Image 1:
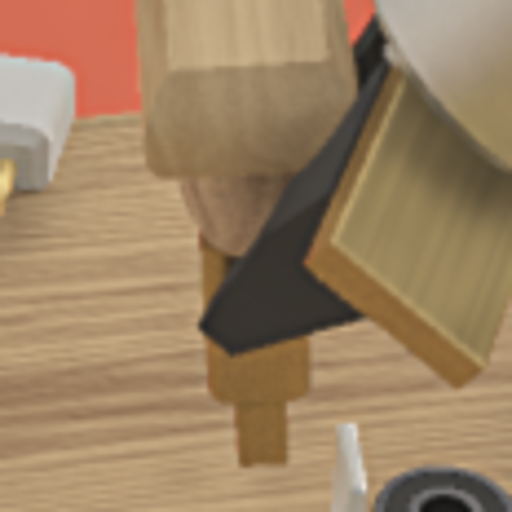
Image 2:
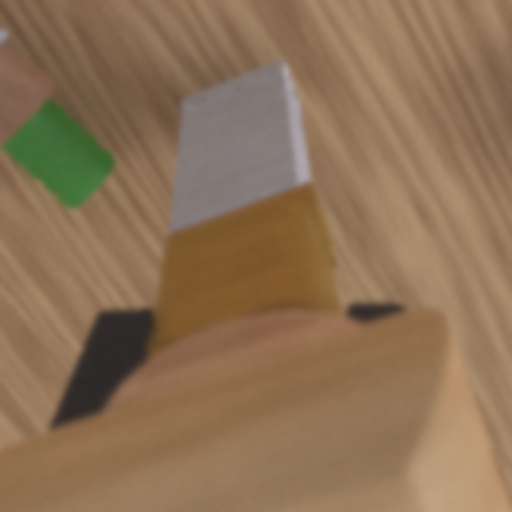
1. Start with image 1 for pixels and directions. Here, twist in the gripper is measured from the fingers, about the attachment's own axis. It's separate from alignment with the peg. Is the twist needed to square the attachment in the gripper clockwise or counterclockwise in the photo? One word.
clockwise

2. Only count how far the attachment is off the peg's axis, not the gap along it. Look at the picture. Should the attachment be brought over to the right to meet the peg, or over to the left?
right

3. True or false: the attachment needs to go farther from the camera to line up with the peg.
False

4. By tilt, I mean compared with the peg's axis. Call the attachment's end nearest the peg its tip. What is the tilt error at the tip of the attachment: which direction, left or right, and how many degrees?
Right, 4°

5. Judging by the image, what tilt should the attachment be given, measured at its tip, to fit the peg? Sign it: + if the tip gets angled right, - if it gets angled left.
-4°

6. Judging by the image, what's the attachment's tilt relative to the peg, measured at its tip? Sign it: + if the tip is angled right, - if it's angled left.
4°
